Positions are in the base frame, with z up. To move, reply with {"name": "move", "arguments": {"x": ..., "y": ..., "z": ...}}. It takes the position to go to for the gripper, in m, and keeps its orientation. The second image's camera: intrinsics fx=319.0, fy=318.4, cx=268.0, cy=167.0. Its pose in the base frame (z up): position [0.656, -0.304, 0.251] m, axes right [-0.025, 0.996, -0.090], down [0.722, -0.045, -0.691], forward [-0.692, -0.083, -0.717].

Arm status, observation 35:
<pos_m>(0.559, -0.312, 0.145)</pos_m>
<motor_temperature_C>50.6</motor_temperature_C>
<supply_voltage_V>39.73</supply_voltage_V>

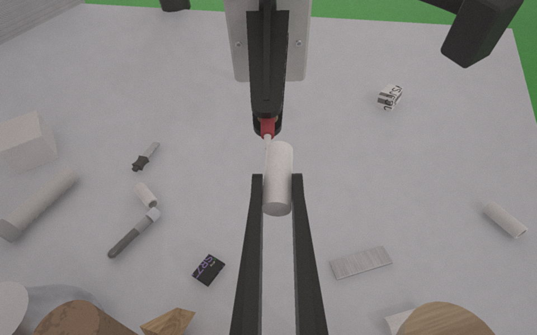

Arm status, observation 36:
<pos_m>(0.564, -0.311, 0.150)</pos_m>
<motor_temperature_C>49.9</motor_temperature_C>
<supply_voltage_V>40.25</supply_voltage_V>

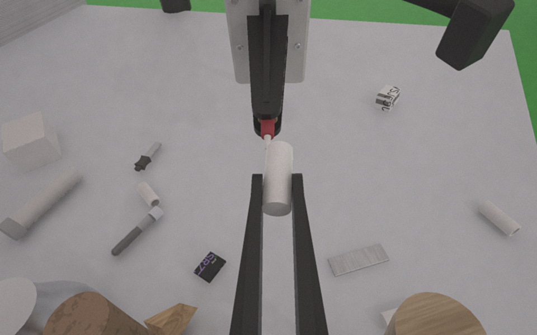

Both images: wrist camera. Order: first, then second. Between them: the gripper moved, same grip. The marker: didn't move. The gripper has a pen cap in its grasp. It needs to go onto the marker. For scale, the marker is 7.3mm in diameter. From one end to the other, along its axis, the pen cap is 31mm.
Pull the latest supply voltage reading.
40.25 V
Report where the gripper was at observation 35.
(0.559, -0.312, 0.145)
